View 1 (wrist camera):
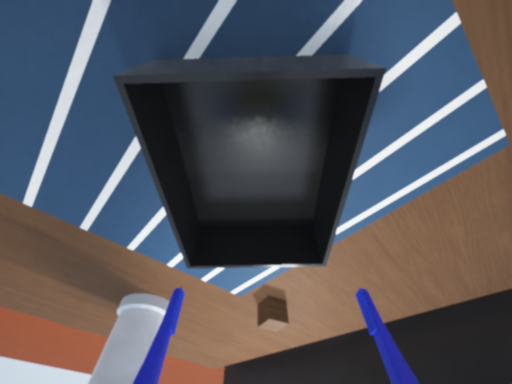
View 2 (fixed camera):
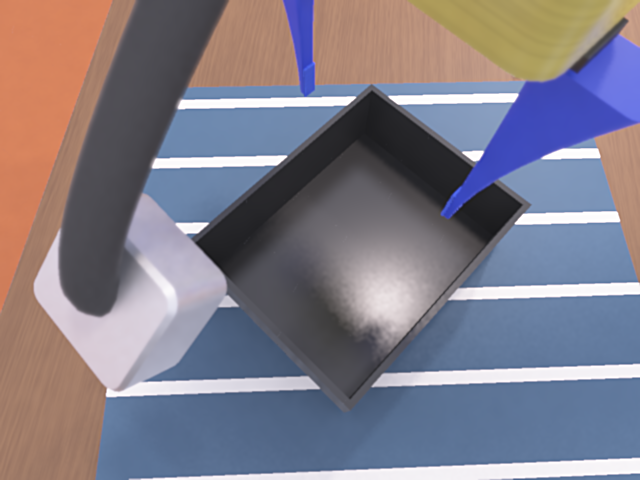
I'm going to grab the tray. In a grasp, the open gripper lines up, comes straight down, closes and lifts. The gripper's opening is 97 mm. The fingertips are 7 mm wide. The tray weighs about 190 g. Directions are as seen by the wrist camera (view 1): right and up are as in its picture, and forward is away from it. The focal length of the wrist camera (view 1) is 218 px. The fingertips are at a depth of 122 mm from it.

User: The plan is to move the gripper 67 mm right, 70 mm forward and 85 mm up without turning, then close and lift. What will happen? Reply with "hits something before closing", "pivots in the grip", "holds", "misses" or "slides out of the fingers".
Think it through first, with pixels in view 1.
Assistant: Open fingertips: (285, 157) and (395, 158)
Their height above the table: 15 mm
Way in: clear.
The fingers overlap it by 42 mm from their tips.
Width at the pads: 3 mm
Once gripped, the pads press on it head-on.
Weight: about 190 g
Center of mass: (253, 174), 70 mm horizontally from the middle of where it's gripped
The pads can hold that.
Answer: holds

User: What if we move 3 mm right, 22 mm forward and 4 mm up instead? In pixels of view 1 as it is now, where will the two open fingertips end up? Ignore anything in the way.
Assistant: (199, 269) and (346, 270)

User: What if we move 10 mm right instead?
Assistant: (201, 290) and (374, 291)
